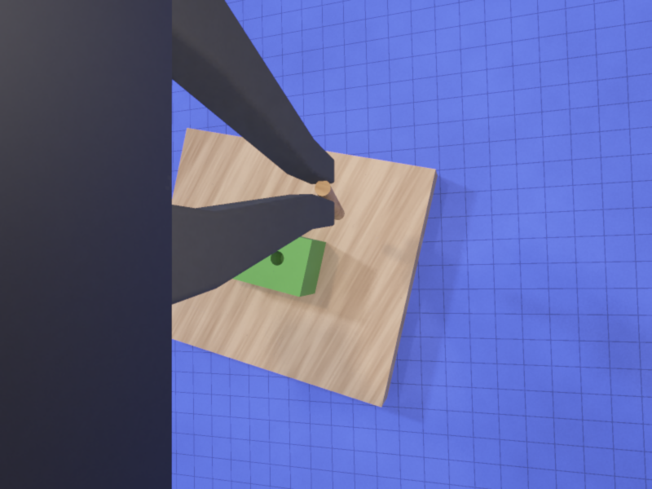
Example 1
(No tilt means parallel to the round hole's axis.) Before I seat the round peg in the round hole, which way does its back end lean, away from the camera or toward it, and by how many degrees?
Toward the camera, by 7 degrees.
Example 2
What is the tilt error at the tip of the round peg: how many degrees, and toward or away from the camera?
7° away from the camera
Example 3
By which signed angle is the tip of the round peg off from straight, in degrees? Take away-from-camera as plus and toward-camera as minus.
+7°
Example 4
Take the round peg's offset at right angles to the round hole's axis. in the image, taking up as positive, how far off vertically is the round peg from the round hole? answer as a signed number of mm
+22.8 mm
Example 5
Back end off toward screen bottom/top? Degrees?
Toward screen top, 8°
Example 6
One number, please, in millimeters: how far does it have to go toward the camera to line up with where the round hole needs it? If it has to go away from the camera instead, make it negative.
-31.5 mm
